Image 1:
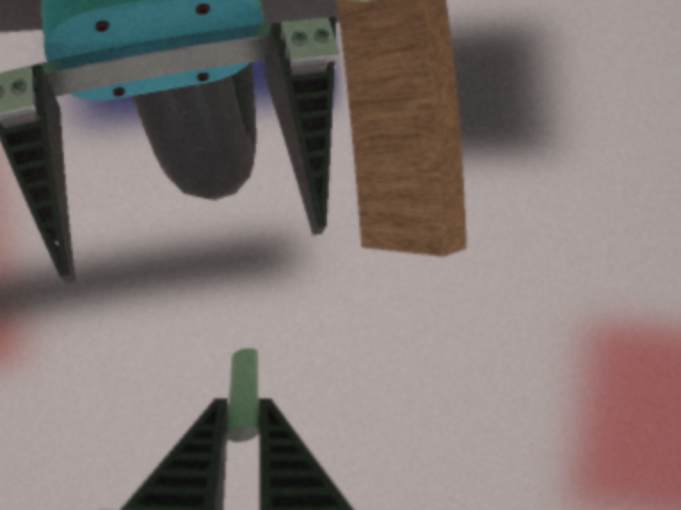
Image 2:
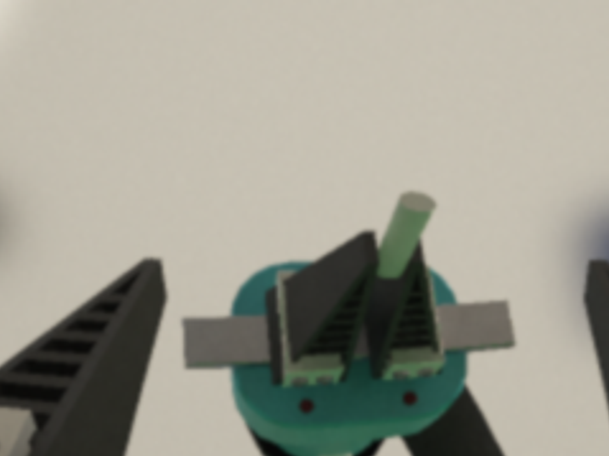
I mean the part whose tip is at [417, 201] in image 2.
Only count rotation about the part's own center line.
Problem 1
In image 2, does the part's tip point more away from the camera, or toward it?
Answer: Toward
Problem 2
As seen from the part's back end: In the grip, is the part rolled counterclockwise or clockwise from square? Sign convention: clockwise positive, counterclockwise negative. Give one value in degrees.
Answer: -15.5
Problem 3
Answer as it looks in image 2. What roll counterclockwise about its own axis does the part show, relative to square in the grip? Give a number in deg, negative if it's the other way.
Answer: -15.5
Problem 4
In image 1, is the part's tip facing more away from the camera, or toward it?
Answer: Away
